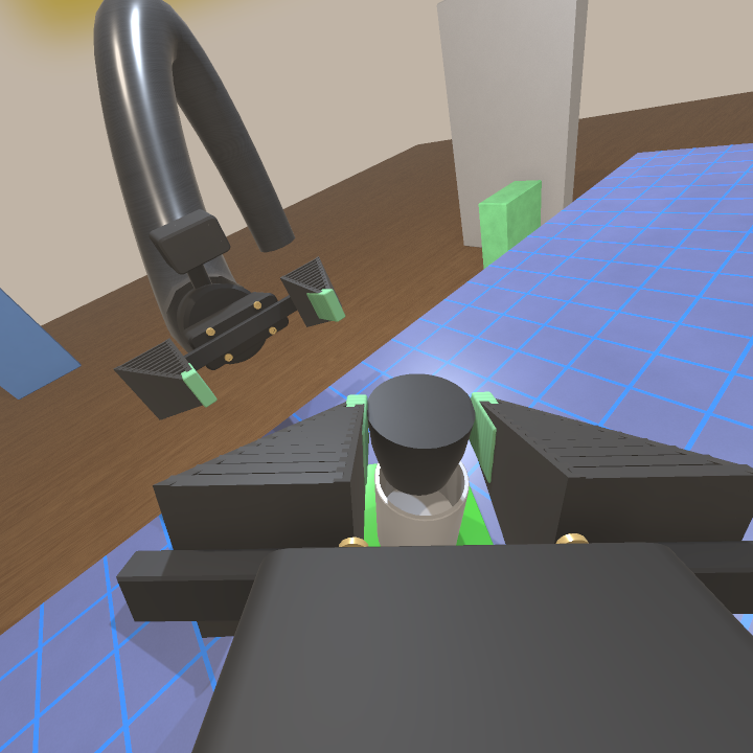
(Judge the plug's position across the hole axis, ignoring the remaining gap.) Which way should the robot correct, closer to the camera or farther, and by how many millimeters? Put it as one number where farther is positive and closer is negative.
+1 mm
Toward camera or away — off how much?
1 mm toward the camera.
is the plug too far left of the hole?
yes
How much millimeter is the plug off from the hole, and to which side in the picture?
2 mm to the left
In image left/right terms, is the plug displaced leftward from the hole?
Yes
